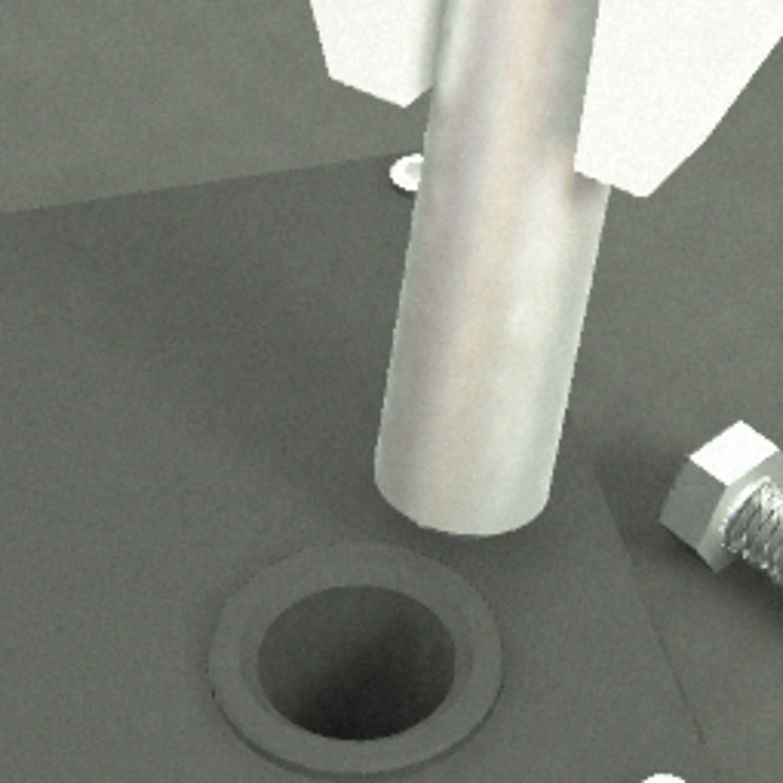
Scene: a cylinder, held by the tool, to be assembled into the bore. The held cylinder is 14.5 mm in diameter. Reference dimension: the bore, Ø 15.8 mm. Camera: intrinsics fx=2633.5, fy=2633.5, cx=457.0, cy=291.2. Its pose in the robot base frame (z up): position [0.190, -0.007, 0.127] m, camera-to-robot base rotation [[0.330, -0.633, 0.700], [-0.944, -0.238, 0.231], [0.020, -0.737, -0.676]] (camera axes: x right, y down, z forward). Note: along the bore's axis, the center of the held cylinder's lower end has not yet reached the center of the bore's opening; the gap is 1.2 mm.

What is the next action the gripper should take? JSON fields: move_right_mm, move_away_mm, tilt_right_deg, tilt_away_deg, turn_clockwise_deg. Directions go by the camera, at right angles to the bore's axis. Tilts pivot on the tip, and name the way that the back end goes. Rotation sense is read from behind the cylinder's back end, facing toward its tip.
{"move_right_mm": -8.0, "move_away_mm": -15.1, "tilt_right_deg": -7, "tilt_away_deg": -10, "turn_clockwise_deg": 0}
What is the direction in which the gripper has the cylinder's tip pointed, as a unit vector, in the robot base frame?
[-0.20, 0.06, -0.98]
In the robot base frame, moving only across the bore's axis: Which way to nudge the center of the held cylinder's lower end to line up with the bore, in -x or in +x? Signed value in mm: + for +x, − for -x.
-17
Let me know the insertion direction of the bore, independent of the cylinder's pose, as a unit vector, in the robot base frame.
[0.00, 0.00, -1.00]
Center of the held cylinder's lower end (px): [457, 498]
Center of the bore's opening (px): [357, 649]
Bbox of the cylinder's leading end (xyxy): [395, 460, 520, 538]
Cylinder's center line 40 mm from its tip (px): [533, 73]
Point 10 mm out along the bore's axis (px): [356, 564]
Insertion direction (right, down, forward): [-0.02, 0.74, 0.68]
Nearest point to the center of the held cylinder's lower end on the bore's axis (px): [356, 639]
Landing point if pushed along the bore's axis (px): [457, 508]
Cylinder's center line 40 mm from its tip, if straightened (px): [469, 120]
